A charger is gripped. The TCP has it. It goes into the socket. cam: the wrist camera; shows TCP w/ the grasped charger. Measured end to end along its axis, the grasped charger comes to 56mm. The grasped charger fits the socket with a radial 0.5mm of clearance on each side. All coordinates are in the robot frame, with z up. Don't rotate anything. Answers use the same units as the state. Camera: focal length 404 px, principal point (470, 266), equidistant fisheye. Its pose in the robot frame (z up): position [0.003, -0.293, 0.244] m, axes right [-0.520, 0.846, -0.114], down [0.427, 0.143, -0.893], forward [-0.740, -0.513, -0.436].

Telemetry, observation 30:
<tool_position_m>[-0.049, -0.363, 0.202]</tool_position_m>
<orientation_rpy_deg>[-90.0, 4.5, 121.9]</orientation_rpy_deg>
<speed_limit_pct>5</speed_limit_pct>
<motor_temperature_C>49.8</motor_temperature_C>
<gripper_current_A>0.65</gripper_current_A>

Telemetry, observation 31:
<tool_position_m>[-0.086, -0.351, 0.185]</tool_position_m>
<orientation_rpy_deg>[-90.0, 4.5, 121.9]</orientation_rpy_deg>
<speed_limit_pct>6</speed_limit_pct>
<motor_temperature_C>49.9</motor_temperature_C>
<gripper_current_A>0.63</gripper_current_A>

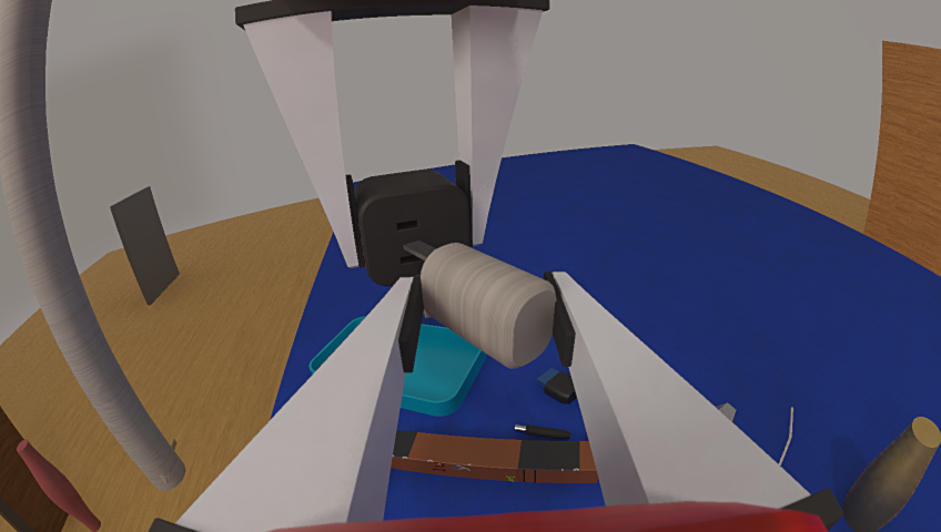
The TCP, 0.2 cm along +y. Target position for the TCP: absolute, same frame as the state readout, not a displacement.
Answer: [-0.086, -0.349, 0.185]
